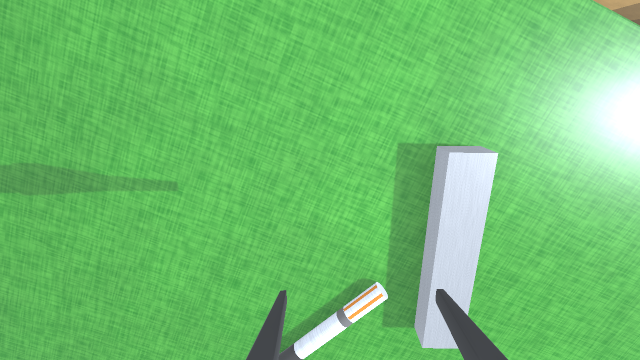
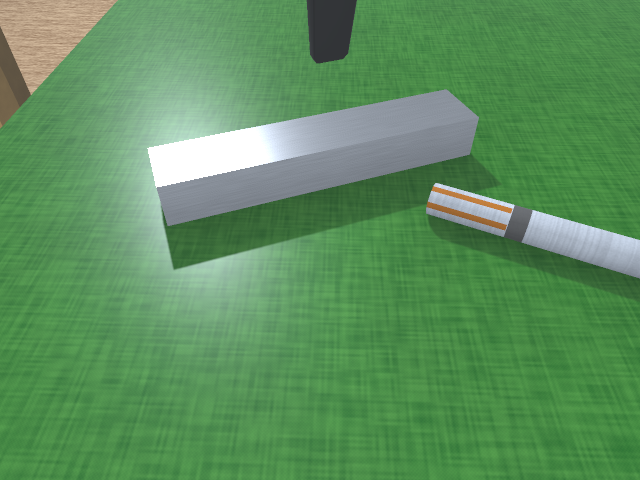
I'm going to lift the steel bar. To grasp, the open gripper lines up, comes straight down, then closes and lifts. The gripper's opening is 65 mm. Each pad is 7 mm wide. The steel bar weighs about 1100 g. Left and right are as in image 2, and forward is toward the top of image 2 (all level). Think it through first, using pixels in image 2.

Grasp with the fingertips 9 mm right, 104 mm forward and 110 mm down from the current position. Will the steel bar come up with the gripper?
Open fingertips: (296, 117) and (339, 179)
Their height above the table: 13 mm
Way in: clear.
The fingers overlap it by 12 mm from their tips.
Width at the pads: 33 mm
Once gripped, the pads press on it head-on.
Weight: about 1100 g
Center of mass: (319, 151), 0 mm horizontally from the middle of where it's gripped
The pads can hold that.
Answer: Yes.
